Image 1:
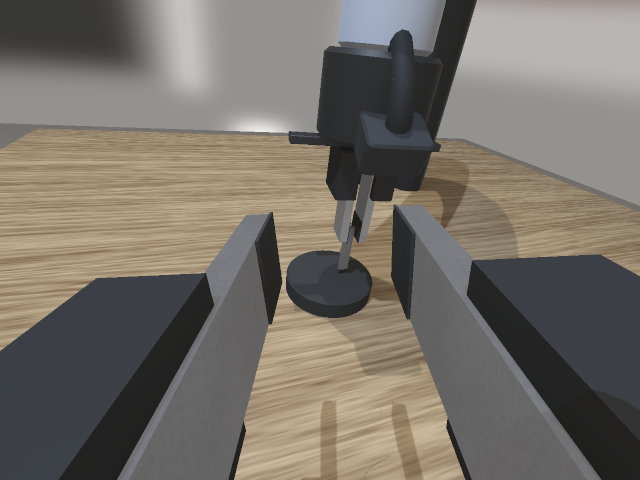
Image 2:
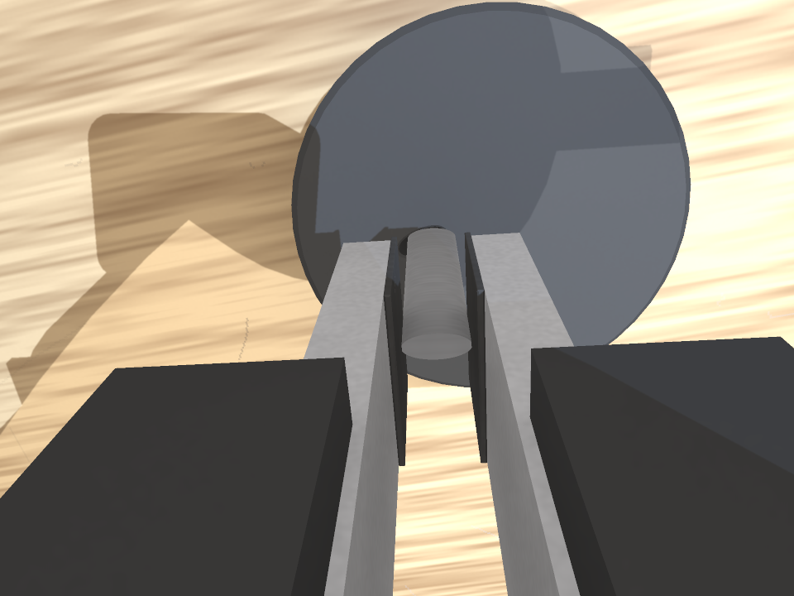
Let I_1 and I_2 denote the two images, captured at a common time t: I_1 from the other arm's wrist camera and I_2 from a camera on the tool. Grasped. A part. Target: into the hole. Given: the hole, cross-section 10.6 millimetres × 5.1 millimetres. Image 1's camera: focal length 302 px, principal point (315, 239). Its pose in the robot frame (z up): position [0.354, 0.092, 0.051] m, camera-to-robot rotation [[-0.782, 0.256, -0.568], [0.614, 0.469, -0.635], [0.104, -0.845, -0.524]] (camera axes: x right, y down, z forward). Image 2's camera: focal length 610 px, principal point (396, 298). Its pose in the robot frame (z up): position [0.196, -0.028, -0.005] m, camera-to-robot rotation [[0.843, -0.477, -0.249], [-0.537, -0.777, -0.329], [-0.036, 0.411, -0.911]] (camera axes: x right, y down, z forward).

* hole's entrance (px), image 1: (342, 270)
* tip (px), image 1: (342, 268)
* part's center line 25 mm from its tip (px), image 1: (346, 246)
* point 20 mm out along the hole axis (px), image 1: (346, 254)
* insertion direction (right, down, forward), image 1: [-0.10, 0.85, 0.52]
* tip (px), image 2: (431, 237)
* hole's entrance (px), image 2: (422, 242)
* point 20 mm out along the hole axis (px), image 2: (422, 278)
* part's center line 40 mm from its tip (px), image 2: (435, 329)
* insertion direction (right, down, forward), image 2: [0.04, -0.41, 0.91]
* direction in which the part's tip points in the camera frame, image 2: [0.04, -0.41, 0.91]
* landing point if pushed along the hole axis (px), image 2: (431, 228)
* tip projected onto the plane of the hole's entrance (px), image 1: (341, 272)
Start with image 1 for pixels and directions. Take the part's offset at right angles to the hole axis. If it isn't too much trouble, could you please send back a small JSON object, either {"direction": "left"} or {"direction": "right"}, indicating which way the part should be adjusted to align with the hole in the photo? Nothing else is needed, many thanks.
{"direction": "right"}
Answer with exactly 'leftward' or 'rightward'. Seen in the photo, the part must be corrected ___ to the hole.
rightward
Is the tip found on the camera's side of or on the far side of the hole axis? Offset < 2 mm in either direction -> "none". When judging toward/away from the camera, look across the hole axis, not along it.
camera's side
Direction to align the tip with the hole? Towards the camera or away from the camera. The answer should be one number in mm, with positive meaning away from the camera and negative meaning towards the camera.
3.4
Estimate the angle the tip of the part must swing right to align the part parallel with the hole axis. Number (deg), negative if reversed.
0
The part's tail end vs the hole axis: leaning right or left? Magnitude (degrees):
0°
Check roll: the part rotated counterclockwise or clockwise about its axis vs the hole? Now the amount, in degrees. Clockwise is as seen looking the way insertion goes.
clockwise, 22°
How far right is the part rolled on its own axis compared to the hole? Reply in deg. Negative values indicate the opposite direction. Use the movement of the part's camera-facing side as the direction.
-22
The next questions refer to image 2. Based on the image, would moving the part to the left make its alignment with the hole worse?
No
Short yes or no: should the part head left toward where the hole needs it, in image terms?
Yes
